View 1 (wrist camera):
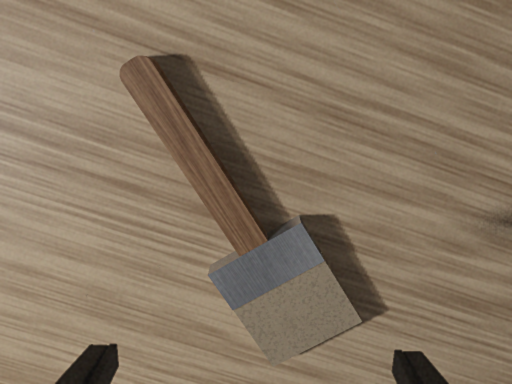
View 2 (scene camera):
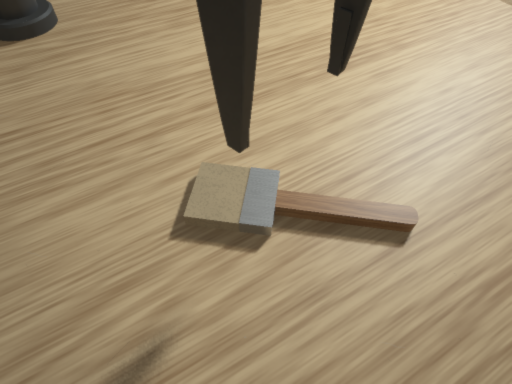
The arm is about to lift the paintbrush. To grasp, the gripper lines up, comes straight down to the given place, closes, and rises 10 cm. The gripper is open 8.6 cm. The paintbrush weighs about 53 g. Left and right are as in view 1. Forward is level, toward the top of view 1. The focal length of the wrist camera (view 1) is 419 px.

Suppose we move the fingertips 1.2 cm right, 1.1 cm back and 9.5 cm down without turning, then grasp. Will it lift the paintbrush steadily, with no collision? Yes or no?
No

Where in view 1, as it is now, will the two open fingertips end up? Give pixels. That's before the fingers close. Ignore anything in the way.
(200, 257) and (360, 260)

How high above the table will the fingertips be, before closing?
1.6 cm

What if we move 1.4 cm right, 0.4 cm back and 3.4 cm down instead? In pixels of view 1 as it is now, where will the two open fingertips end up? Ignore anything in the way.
(182, 308) and (400, 312)

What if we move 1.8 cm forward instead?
(113, 304) and (397, 310)
